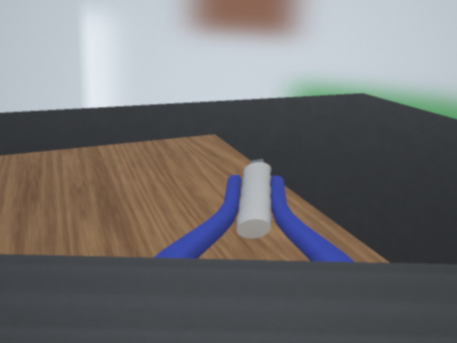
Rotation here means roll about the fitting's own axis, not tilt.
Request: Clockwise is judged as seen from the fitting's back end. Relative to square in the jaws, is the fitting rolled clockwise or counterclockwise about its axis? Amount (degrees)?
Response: 12° counterclockwise

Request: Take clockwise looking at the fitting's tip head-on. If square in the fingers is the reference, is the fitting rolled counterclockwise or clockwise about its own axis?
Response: Clockwise
